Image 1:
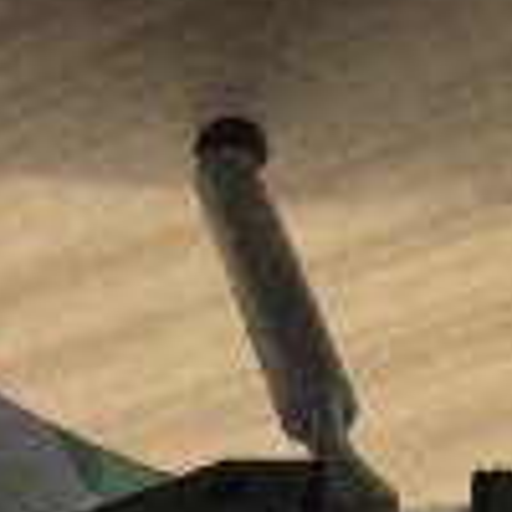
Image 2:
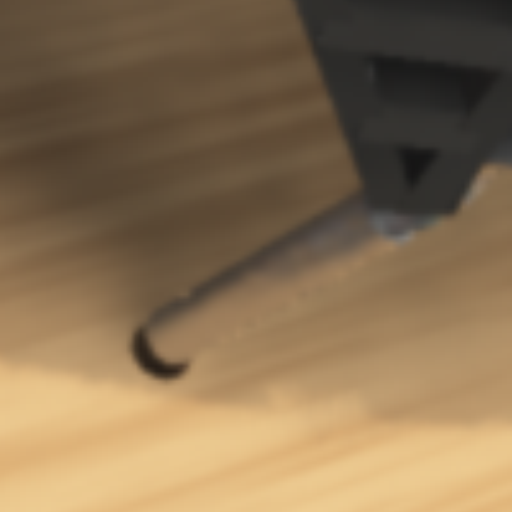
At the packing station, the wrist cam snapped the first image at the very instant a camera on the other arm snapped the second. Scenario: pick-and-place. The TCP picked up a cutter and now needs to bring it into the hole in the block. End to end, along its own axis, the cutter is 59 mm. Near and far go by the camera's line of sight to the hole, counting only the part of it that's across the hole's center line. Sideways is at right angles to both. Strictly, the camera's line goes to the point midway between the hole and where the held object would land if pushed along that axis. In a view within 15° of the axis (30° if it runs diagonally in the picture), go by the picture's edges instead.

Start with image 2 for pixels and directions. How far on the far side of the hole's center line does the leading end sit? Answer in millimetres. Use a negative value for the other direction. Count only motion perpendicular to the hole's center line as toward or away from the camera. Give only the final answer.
-0.4

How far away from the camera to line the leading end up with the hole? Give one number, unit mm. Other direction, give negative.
0.4

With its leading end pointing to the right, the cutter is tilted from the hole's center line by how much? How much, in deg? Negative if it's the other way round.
-14

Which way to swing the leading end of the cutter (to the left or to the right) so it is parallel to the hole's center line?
Right
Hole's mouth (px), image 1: (232, 149)
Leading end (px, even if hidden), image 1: (223, 170)
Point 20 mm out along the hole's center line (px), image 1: (219, 312)
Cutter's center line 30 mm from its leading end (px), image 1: (338, 460)
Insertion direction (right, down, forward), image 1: [-0.02, -0.43, 0.90]
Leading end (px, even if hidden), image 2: (167, 337)
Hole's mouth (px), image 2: (161, 350)
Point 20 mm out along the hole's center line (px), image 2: (259, 231)
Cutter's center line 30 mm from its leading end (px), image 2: (432, 186)
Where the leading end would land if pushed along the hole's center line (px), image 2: (156, 352)
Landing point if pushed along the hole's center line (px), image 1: (225, 151)
